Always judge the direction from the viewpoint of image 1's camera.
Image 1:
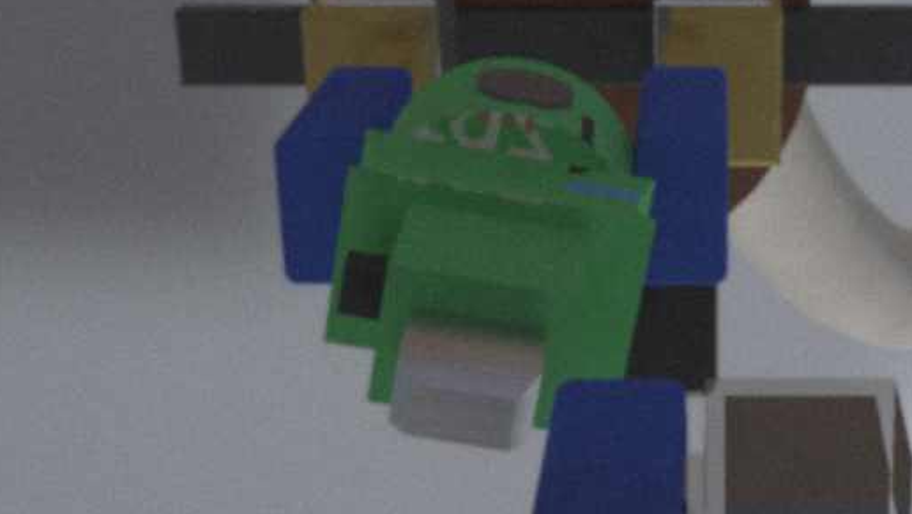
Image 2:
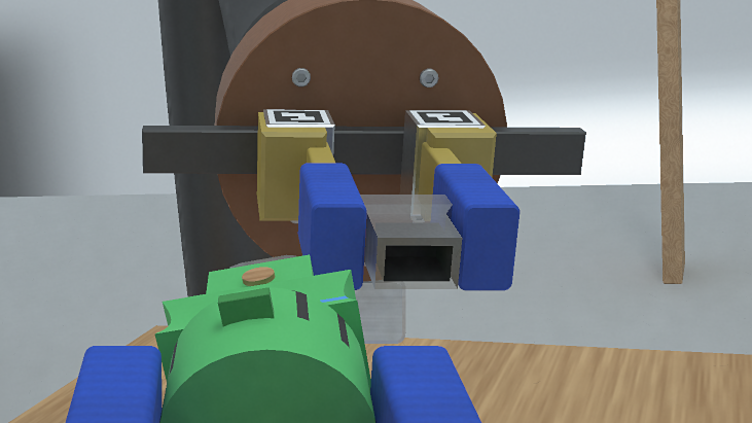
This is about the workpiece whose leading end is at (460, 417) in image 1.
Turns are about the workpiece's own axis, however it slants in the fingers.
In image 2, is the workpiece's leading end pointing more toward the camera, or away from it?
away
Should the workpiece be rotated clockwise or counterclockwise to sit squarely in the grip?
counterclockwise
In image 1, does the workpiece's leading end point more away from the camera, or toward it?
toward
